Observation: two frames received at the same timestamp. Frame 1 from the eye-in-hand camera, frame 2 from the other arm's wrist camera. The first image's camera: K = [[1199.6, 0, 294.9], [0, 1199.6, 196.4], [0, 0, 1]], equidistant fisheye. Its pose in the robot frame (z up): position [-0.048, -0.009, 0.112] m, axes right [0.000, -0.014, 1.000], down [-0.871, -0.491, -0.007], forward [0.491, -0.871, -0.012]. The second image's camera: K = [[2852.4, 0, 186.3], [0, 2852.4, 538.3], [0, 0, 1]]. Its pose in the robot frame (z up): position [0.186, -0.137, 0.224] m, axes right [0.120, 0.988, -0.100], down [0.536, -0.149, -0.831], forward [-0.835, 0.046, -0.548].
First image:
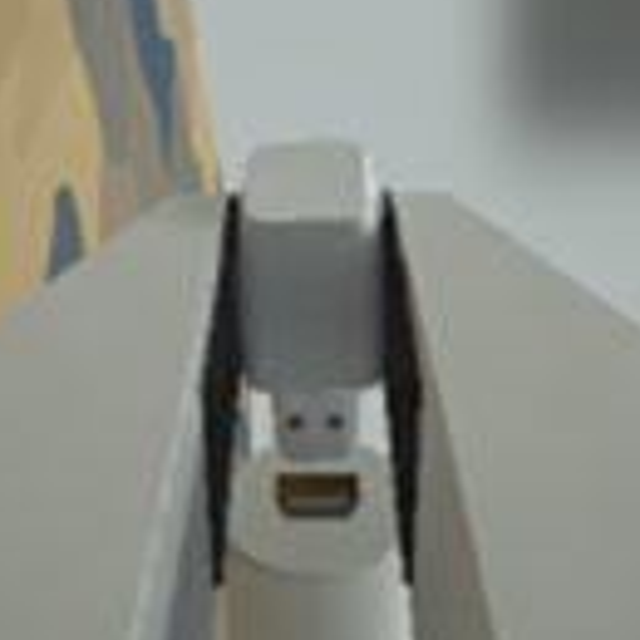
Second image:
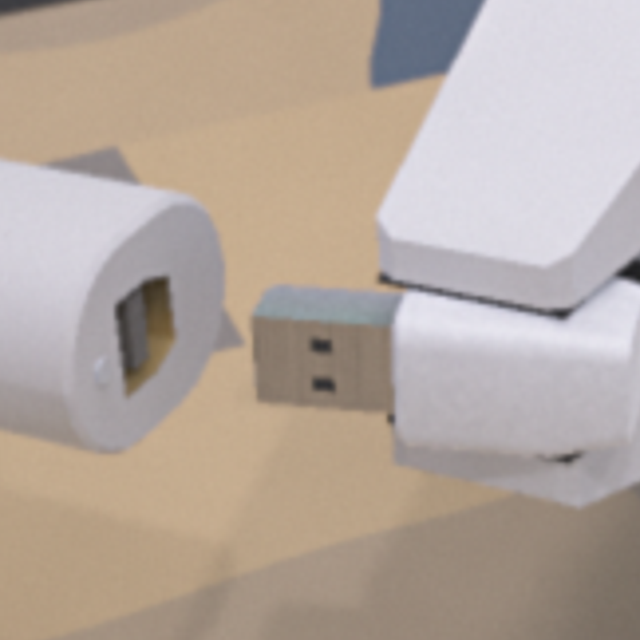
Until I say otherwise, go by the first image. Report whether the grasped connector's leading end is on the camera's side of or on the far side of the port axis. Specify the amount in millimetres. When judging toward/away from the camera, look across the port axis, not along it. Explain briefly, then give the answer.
The first image: tip at [316, 433], port at [317, 496]
The second image: tip at [264, 336], port at [146, 330]
Let g be the gap along the axis, d the offset away from the first image's camera, and s the offset to the right in the first image
s ≈ -0.1 mm
In the first image it looks 6.0 mm out along the axis: 0.8 g + 0.59 d = 6.0
In the second image it looks 9.4 mm out along the axis: 0.86 g - 0.42 d - 0.28 s = 9.4
Solving: g = 9.5 mm, d = -2.8 mm
So: 2.8 mm to the camera's side

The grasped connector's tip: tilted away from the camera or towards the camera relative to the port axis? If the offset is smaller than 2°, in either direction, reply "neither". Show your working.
If it were straight, the grasped connector would be seen about 57° from end-on
It's seen about 41° from end-on
Its back end leans 57 - 41 = 16° towards the camera, so its tip points away from the camera
So: Away

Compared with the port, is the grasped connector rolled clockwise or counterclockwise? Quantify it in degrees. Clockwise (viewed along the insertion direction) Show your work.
Across its tip, its midline runs from [274, 434] to [358, 432]
Matched to the port, that would run from [274, 434] to [358, 432]
So it's rolled about 0°
So: 0°
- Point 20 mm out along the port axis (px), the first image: [316, 322]
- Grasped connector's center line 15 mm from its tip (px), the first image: [312, 318]
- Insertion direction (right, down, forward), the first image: [0.01, 0.93, 0.38]
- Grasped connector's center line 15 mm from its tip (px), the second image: [448, 350]
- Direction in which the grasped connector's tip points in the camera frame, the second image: [-0.96, -0.09, 0.27]
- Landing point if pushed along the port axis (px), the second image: [164, 315]
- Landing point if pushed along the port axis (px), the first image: [316, 512]
